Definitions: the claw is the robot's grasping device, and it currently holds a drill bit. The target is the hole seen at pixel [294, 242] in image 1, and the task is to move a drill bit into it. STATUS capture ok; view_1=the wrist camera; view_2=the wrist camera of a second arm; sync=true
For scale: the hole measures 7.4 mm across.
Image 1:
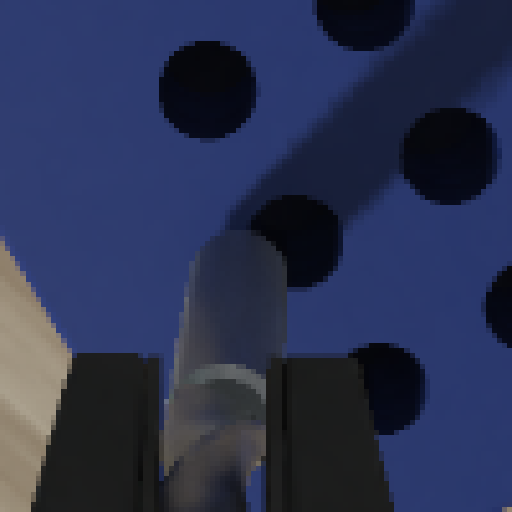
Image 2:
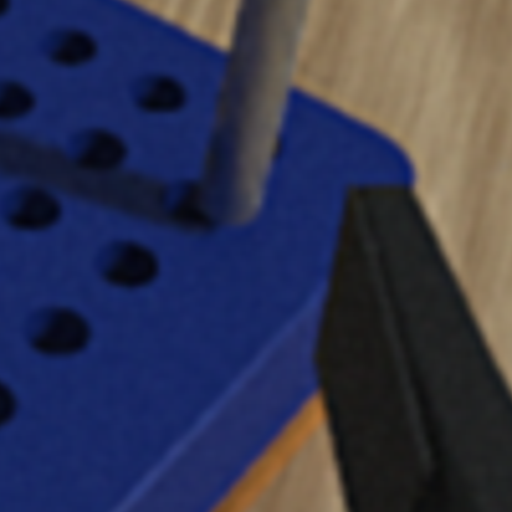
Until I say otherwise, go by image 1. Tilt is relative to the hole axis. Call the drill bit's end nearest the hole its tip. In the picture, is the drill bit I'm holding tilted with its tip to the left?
No
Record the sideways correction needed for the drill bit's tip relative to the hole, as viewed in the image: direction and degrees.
Left, 2°
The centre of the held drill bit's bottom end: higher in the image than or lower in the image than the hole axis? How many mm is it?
Lower, 2.0 mm
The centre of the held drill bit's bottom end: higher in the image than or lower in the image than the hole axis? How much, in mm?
Lower, 2.0 mm
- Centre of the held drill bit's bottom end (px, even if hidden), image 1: (238, 275)
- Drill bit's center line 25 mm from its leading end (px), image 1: (229, 365)
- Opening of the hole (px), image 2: (190, 201)
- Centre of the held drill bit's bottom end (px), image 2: (226, 206)
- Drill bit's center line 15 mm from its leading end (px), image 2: (249, 107)
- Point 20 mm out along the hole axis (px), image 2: (216, 66)
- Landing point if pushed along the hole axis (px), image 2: (222, 222)
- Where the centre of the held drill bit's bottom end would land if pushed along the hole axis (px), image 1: (238, 267)
